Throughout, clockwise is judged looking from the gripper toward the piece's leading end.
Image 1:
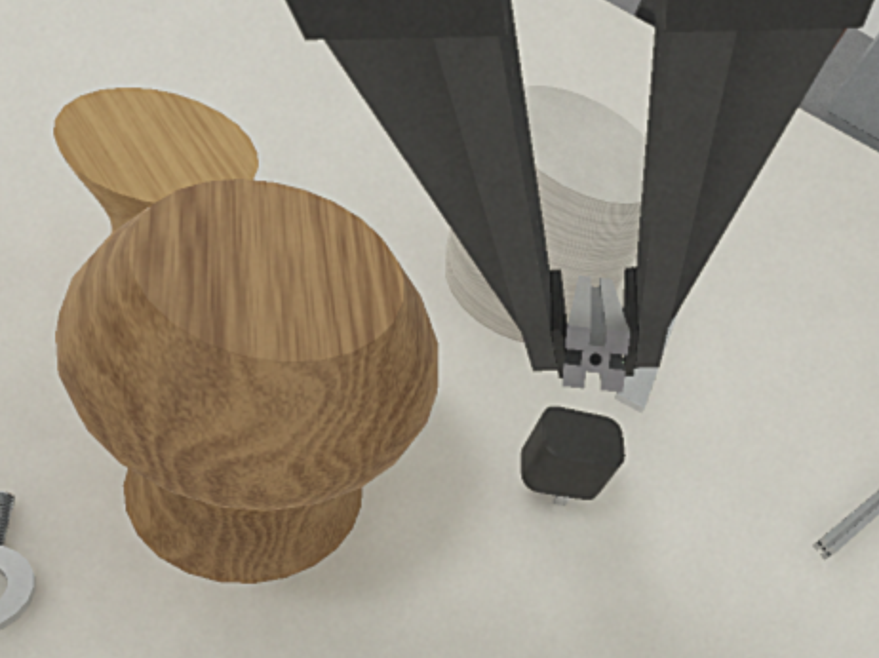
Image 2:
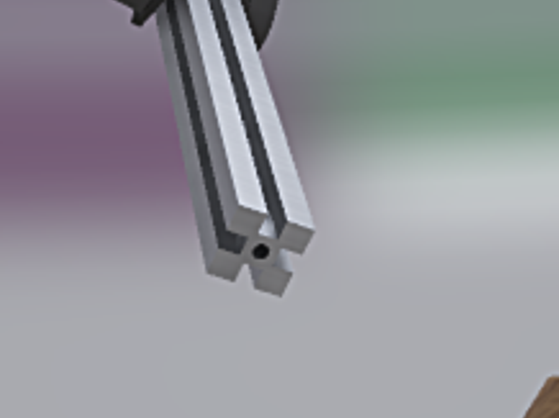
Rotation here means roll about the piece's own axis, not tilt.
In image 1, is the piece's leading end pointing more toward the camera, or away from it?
away
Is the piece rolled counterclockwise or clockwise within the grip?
clockwise
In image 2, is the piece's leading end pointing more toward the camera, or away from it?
toward
